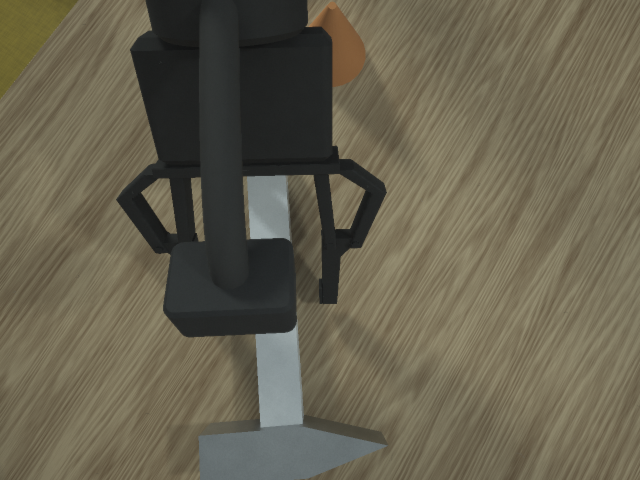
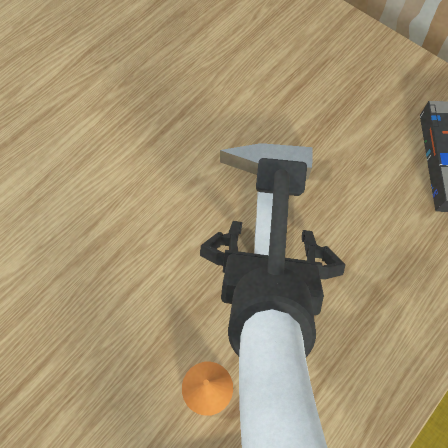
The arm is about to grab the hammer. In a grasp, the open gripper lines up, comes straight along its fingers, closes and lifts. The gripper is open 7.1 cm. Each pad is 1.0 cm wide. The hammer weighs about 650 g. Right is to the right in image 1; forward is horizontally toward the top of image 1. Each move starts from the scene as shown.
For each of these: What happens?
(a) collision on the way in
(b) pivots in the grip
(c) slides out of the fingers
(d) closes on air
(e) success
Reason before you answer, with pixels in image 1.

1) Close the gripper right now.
Open fingertips: (213, 302) and (319, 299)
Their height above the table: 1.0 cm
Way in: clear.
The fingers overlap it by 2.1 cm from their tips.
Width at the pads: 2.7 cm
Once gripped, the pads press on it about 5° from head-on.
Weight: about 650 g
Center of mass: (277, 428)
That's more twist than the pads can resist.
Answer: b

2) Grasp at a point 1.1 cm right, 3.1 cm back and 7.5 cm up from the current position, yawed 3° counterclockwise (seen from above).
Open fingertips: (195, 368) and (340, 356)
Their height above the table: 8.5 cm
Way in: clear.
Between the pads: nothing. They close 7.5 cm short of it.
Answer: d

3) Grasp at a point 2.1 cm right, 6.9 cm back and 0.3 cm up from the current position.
Open fingertips: (241, 411) and (352, 408)
Their height above the table: 1.3 cm
Way in: clear.
The fingers overlap it by 1.7 cm from their tips.
Width at the pads: 2.6 cm
Once gripped, the pads press on it head-on.
Weight: about 650 g
Center of mass: (277, 428)
The pads can hold that.
Answer: e

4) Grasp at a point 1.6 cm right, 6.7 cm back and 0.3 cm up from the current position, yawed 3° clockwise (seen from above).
Open fingertips: (233, 404) and (343, 407)
Their height above the table: 1.3 cm
Way in: clear.
The fingers overlap it by 1.7 cm from their tips.
Width at the pads: 2.6 cm
Once gripped, the pads press on it head-on.
Weight: about 650 g
Center of mass: (277, 428)
The pads can hold that.
Answer: e
